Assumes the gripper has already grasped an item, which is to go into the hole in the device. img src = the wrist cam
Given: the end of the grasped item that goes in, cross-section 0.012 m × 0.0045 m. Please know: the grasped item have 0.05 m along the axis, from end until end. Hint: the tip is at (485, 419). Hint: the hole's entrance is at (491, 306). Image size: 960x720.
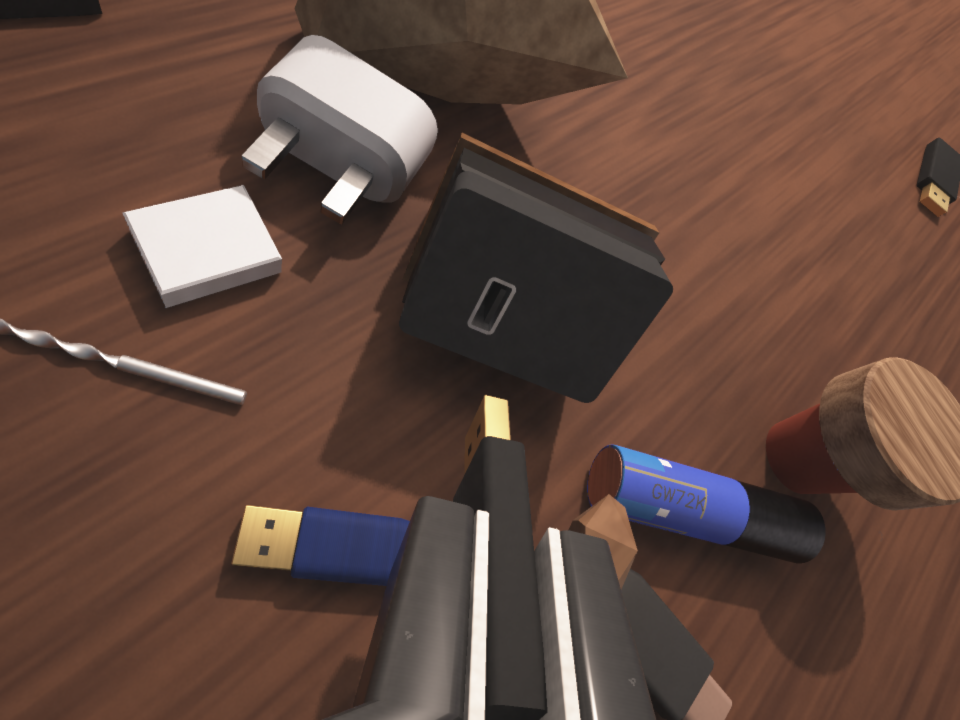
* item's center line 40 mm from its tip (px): (491, 645)
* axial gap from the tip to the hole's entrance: 33.6 mm
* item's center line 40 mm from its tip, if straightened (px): (479, 627)
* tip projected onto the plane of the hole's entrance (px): (488, 327)

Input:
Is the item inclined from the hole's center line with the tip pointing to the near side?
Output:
yes

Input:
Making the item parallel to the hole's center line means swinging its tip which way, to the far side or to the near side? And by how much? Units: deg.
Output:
far side, 6°

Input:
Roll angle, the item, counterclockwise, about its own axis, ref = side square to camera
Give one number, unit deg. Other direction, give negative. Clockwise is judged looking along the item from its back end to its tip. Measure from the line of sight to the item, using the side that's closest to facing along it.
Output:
-19

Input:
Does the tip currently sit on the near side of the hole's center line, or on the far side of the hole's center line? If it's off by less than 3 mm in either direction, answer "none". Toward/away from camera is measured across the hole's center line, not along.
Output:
far side

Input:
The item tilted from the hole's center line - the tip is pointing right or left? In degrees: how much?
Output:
left, 2°

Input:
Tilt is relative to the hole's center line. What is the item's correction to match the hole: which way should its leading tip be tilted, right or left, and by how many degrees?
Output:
Right, 2 degrees

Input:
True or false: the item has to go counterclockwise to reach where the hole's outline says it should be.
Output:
False.
